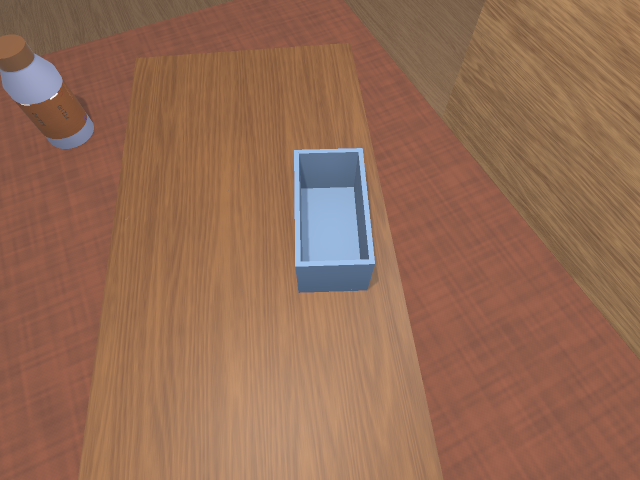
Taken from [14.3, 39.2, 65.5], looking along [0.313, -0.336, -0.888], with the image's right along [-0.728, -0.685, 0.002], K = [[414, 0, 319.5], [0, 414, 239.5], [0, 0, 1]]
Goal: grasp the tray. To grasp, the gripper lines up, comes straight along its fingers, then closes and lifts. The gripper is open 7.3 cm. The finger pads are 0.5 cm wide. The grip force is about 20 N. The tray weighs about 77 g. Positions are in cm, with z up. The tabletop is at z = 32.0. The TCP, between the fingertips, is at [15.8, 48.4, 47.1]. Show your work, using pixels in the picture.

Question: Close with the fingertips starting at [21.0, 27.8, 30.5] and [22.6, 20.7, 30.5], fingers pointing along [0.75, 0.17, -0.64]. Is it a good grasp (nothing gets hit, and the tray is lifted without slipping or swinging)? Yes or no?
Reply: Open fingertips: [351, 291] and [387, 229]
Their height above the table: -1.5 cm
Way in: a finger hits the table at [411, 230].
Answer: No
